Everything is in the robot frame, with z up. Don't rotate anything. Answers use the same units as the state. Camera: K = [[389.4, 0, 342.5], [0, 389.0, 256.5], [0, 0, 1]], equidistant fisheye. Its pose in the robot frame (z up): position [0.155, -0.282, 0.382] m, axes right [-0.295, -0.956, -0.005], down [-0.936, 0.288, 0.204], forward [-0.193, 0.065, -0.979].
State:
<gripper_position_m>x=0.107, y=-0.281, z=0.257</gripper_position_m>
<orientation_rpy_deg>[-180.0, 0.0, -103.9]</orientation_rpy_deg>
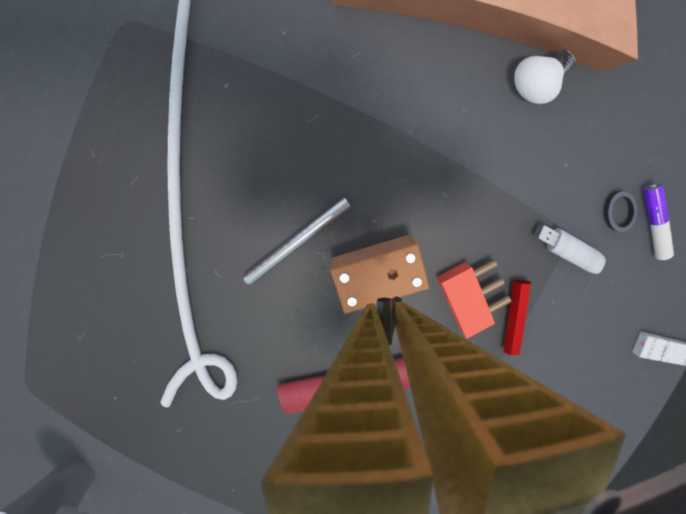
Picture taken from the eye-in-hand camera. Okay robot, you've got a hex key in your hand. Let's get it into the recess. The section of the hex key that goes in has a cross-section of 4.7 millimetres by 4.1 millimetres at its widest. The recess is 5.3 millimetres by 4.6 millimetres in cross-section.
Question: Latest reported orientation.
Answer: [-180.0, 0.0, -103.9]
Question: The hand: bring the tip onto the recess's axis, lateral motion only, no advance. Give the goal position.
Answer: x=0.107, y=-0.284, z=0.257
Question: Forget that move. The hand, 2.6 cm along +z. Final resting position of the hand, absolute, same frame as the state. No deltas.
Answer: x=0.107, y=-0.281, z=0.283
